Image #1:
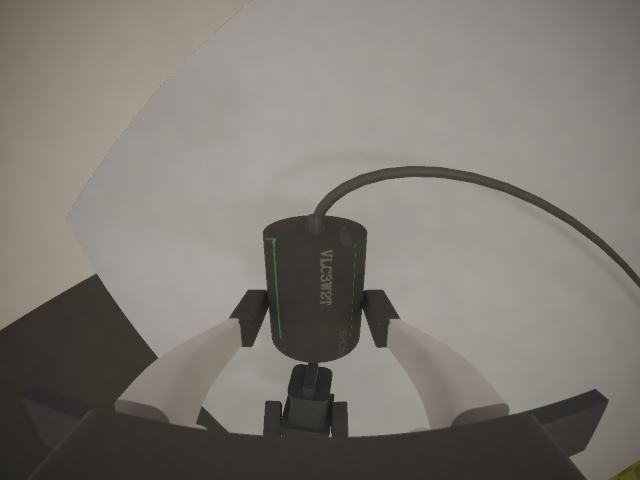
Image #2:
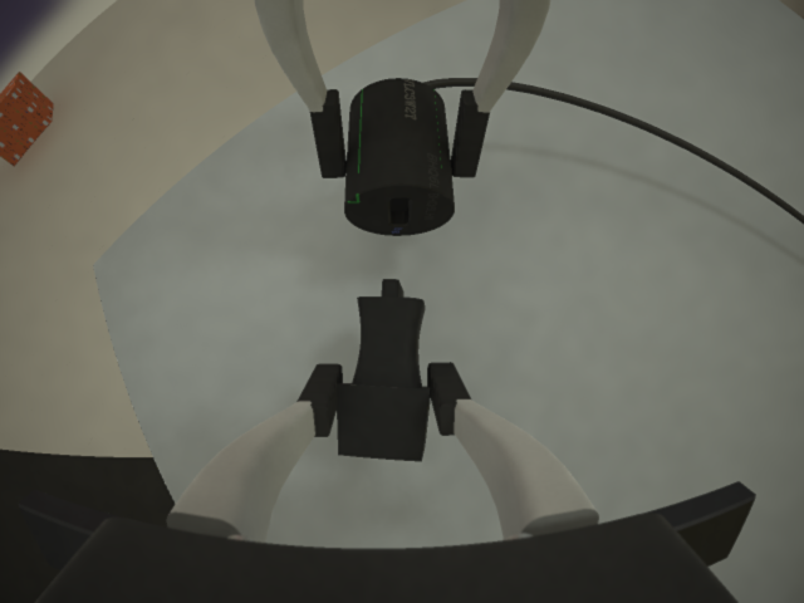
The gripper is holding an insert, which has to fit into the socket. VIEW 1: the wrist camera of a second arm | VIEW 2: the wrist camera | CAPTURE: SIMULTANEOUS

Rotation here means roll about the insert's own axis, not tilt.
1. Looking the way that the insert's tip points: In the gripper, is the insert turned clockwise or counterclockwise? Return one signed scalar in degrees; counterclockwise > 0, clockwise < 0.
+7
